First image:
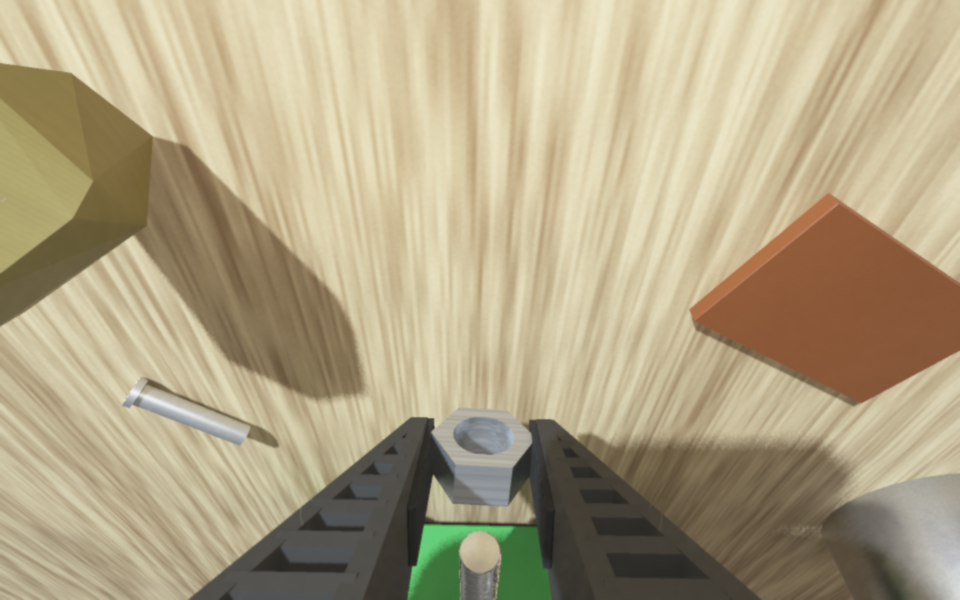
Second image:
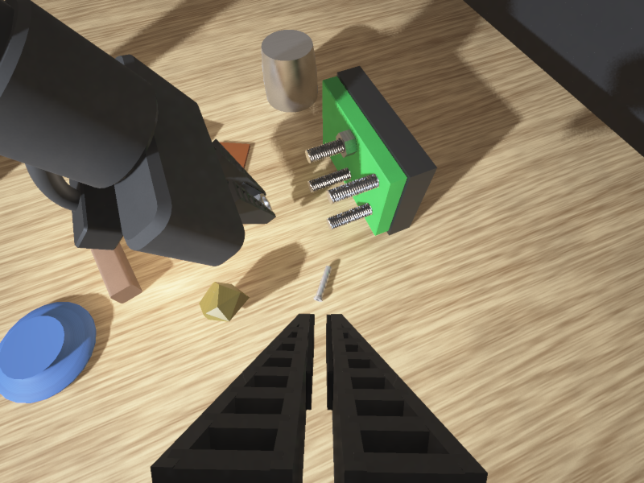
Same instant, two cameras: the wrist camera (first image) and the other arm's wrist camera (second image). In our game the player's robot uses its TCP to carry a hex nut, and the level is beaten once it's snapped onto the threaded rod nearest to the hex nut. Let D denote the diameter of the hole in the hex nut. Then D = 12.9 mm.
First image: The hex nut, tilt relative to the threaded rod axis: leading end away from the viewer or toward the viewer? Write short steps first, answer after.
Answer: If it were straight, the hex nut would be seen about 28° from end-on
It's seen about 49° from end-on
Its rear end leans 49 - 28 = 21° away from the viewer, so its leading end points toward the viewer
Answer: toward
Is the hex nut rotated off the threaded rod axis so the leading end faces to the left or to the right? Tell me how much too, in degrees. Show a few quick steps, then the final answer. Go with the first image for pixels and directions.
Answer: Leading end at [480, 473]
10 mm back along its center line: [483, 435]
If it were straight, that would be at [480, 448]
The difference has a component of 2.2 px to the right
At about 4.79 px/mm, that's 2.2 / 4.79 = 0.5 mm
Its rear end leans asin(0.5 / 10) = 3° that way, so its leading end points to the left
Answer: left, 3 degrees
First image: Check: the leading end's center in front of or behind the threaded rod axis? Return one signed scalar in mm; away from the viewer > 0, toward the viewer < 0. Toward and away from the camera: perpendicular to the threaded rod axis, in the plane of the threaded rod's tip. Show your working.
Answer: The first image: leading end at [480, 473], threaded rod at [480, 551]
The second image: leading end at [266, 202], threaded rod at [309, 186]
Let g be the gap along the axis, d the offset away from the first image's camera, and s the offset to the right in the first image
s ≈ -0.7 mm
In the first image it looks 15.3 mm out along the axis: 0.35 g + 0.94 d + 0.01 s = 15.3
In the second image it looks 42.7 mm out along the axis: 0.98 g + 0.16 d + 0.11 s = 42.7
Solving: g = 43.6 mm, d = 0.0 mm
Answer: 0.0
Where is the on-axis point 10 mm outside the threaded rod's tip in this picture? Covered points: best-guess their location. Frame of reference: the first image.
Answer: [480, 536]
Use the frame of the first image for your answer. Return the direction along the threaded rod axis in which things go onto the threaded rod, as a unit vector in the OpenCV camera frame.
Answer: [-0.02, 0.73, 0.68]
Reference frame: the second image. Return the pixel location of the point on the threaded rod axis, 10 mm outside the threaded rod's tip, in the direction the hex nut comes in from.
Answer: [299, 190]
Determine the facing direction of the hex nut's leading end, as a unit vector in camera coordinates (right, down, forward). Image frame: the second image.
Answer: [0.88, -0.45, -0.18]
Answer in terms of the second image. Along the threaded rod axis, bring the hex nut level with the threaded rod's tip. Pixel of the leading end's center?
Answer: [310, 187]
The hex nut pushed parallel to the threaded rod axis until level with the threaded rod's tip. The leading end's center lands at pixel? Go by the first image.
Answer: [477, 551]
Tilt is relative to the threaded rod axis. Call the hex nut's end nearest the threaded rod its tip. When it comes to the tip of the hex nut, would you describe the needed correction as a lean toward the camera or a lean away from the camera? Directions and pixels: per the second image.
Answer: Away
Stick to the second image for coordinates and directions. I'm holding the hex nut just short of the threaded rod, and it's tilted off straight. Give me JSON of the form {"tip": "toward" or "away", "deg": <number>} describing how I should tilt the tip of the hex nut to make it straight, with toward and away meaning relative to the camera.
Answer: {"tip": "away", "deg": 19}
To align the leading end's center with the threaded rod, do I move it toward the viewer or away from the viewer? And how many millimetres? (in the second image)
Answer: away, 0.4 mm
